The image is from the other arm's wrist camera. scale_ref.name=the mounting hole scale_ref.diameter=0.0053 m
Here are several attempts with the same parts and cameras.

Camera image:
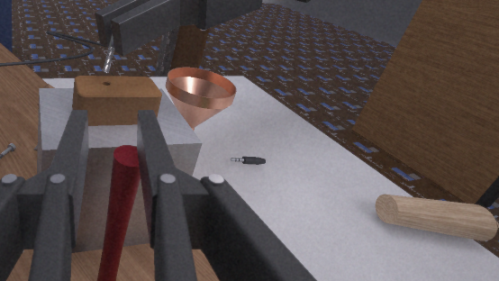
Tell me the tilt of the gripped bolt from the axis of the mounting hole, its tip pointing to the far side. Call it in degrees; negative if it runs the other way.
-5.0
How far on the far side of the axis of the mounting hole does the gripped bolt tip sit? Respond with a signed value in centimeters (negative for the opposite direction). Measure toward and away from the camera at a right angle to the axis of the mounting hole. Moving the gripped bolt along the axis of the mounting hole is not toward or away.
0.0
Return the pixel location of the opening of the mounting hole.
(106, 83)

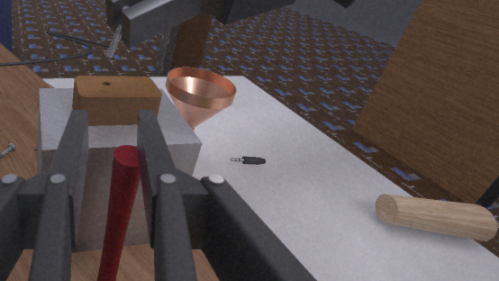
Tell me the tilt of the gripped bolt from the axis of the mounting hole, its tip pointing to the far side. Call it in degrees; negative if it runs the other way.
13.3
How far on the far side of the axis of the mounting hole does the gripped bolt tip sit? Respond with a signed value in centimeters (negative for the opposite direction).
-0.9
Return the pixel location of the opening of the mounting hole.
(106, 83)

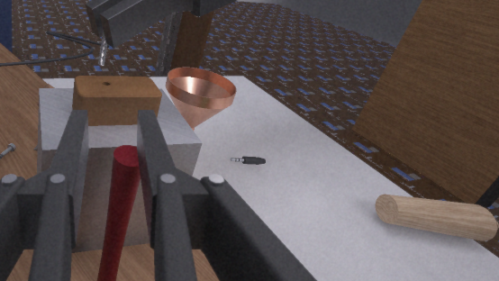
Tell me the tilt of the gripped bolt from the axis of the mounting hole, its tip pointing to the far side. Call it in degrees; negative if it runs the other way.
-1.2
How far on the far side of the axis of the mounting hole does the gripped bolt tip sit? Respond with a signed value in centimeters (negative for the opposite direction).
0.0
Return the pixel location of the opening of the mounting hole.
(106, 83)

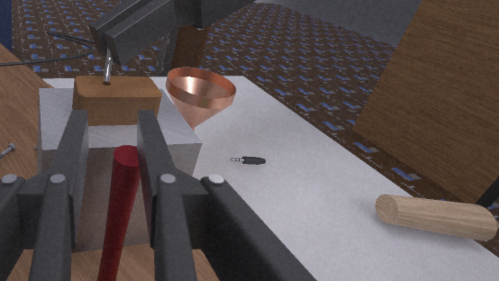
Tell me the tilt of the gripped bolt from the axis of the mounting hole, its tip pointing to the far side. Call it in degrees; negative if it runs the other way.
0.0
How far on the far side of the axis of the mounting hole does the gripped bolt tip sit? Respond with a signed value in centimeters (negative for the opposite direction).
0.0
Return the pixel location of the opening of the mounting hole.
(106, 83)

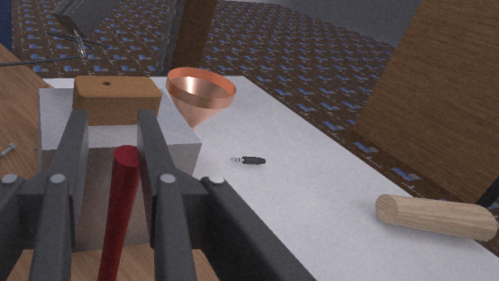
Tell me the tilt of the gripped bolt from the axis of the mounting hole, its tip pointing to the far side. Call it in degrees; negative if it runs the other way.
0.9
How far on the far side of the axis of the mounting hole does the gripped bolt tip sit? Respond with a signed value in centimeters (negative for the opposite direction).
3.0
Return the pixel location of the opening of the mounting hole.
(106, 83)

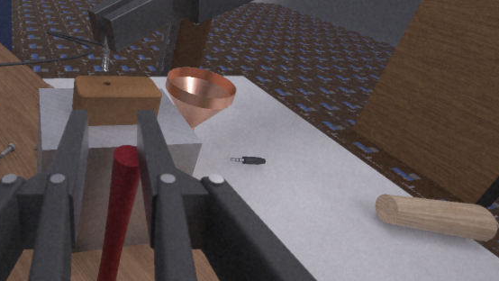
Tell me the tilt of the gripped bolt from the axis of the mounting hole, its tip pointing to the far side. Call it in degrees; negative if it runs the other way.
-10.0
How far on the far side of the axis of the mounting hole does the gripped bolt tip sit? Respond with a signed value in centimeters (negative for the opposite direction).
-0.2
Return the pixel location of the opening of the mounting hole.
(106, 83)

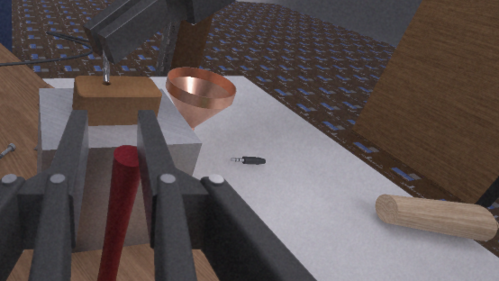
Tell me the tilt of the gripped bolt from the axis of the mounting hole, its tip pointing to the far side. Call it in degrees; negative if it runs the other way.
-3.1
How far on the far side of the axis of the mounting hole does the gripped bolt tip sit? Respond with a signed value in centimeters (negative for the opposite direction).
0.1
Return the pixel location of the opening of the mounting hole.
(106, 83)

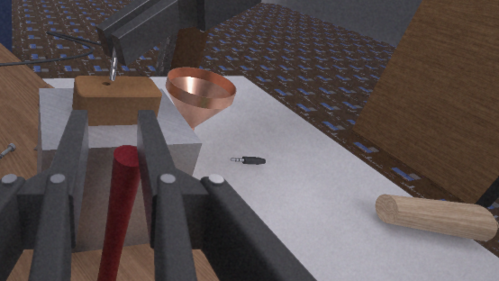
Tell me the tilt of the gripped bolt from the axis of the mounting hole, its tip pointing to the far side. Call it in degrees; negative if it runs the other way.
2.6
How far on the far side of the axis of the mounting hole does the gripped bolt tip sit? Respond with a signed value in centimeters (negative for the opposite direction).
0.6
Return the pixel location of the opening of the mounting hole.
(106, 83)
